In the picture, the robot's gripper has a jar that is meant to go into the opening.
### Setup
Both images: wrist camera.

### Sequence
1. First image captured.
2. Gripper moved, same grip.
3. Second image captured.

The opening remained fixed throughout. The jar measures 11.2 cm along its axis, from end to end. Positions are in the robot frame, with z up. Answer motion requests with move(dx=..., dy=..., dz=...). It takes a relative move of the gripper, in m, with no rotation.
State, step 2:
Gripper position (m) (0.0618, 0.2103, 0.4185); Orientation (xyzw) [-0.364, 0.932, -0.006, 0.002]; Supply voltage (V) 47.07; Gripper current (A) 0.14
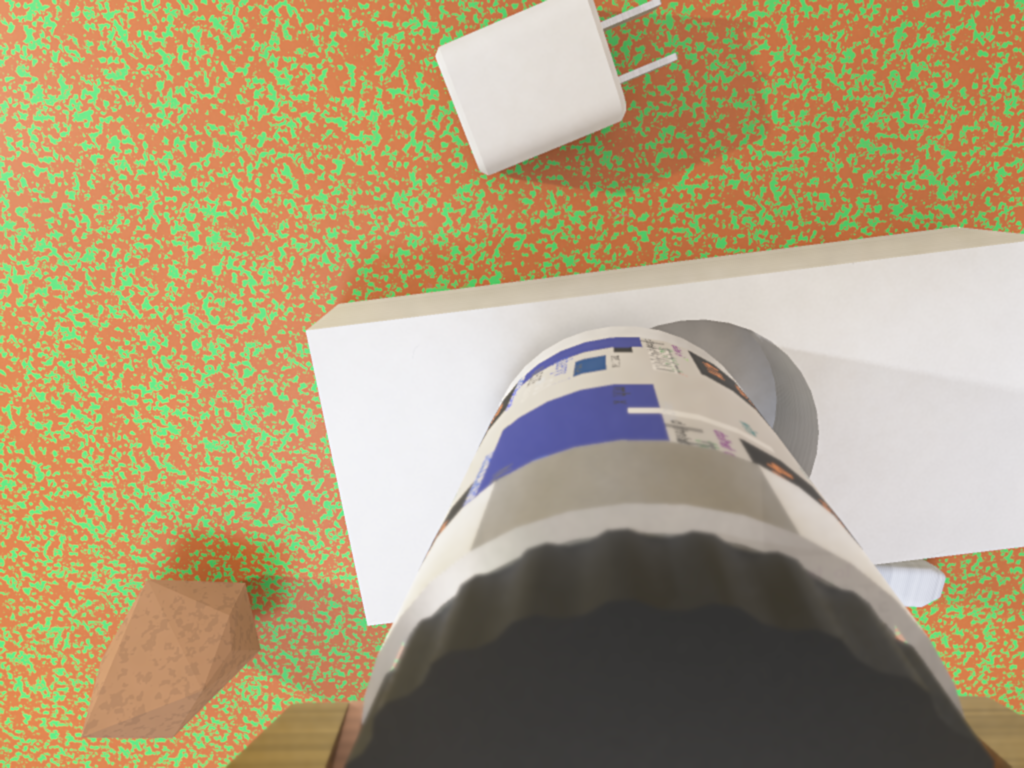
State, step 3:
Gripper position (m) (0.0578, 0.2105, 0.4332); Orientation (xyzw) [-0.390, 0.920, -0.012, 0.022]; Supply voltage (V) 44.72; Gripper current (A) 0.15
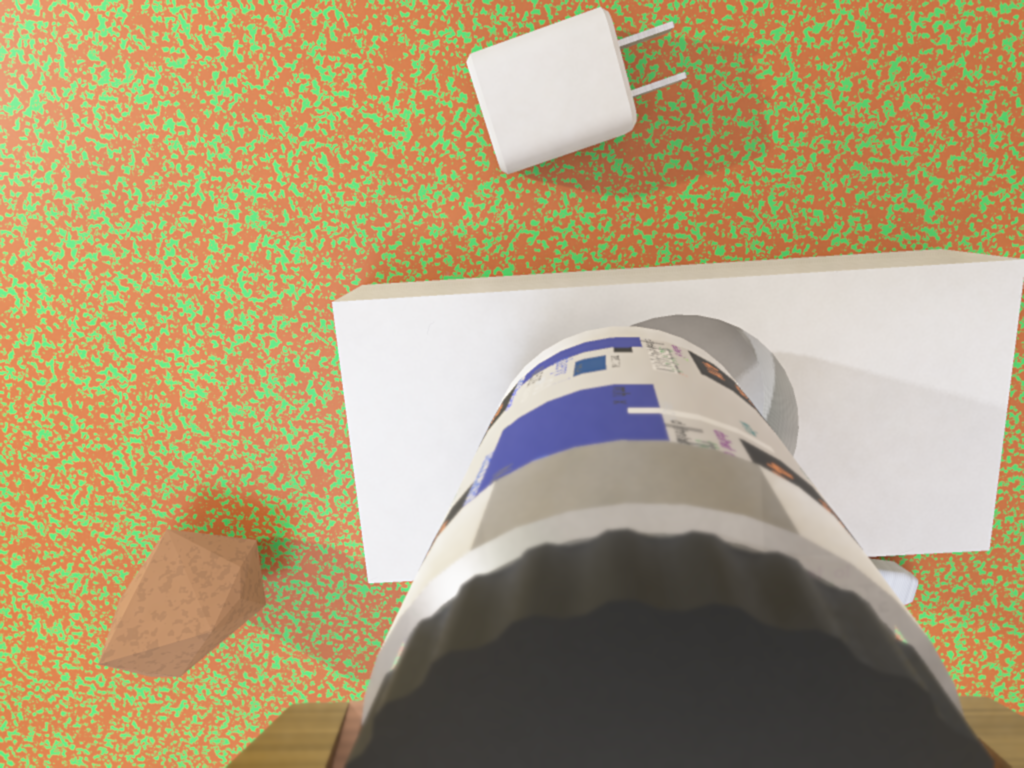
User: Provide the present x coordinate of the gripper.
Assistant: 0.0578 m
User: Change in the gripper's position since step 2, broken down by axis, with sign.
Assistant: (-0.0040, 0.0002, 0.0147)
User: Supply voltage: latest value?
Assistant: 44.72 V
